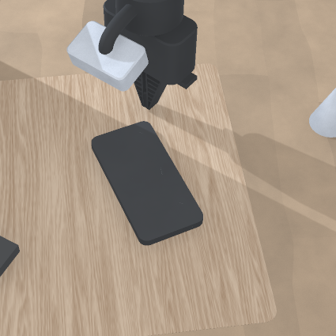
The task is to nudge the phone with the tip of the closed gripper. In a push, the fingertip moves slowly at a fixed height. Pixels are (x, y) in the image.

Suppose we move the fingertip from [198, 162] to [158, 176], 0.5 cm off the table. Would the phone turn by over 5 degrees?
No.

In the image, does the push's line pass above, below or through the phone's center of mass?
Through it
